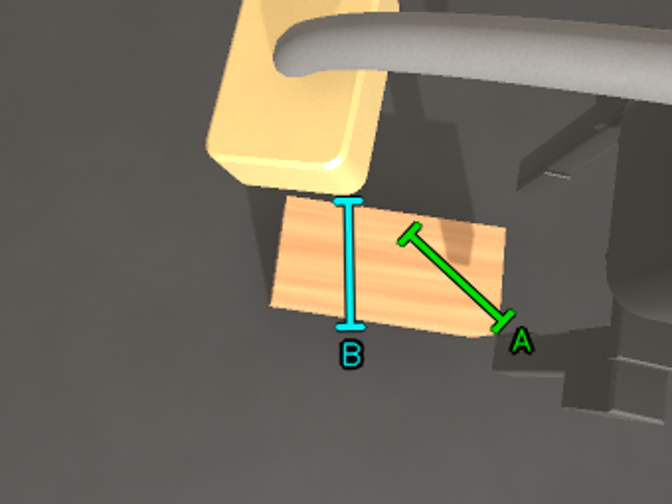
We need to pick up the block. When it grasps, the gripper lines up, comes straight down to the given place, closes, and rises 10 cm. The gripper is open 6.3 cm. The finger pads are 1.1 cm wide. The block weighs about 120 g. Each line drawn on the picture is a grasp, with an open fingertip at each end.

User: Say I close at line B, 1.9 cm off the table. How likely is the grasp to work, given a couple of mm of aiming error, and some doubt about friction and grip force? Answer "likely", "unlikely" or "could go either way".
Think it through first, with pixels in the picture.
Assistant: Open fingertips: (350, 326) and (348, 201)
Way in: clear.
The fingers overlap it by 2.1 cm from their tips.
Width at the pads: 5.1 cm
Once gripped, the pads press on it about 10° from head-on.
Weight: about 120 g
Center of mass: (382, 268), 1.6 cm horizontally from the middle of where it's gripped
The pads can hold that.
Answer: likely
